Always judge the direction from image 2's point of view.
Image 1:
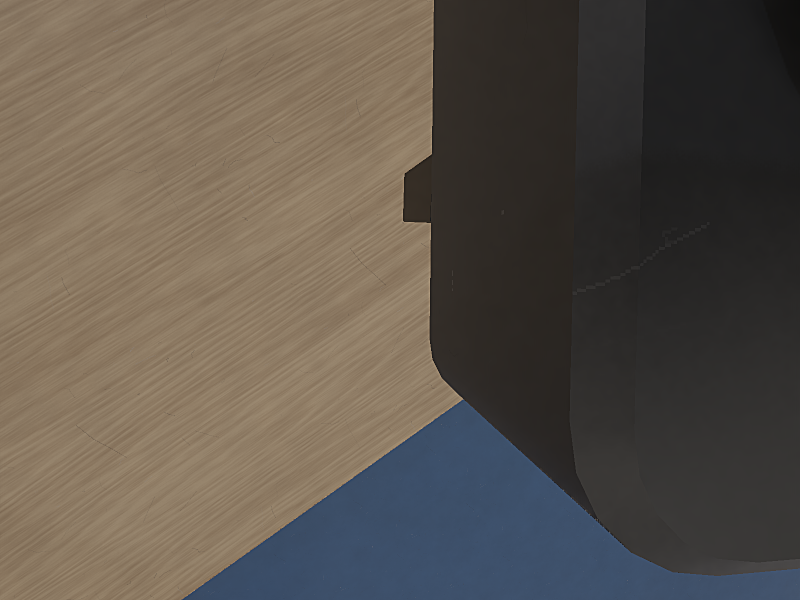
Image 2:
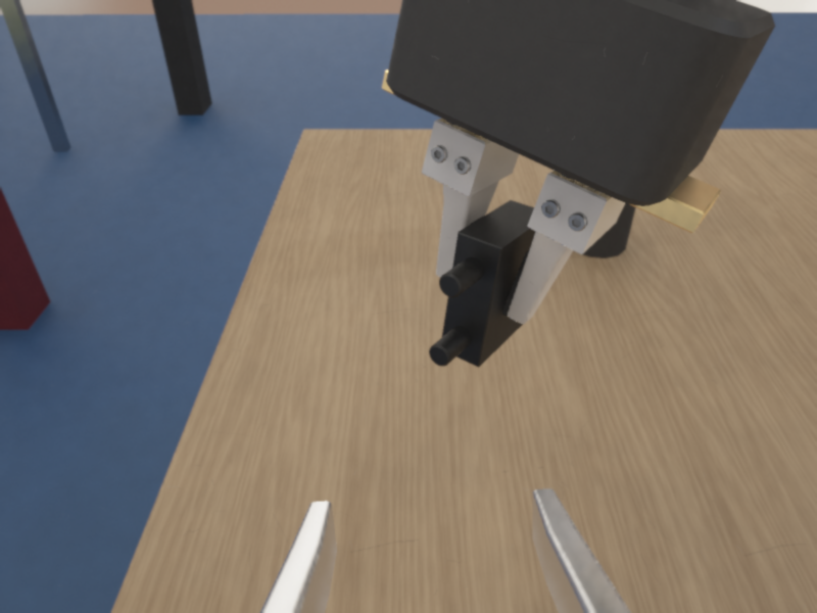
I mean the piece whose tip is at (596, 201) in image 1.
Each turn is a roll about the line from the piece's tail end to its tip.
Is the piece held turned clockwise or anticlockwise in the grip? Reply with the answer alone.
Anticlockwise
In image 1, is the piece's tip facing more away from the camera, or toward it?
Away
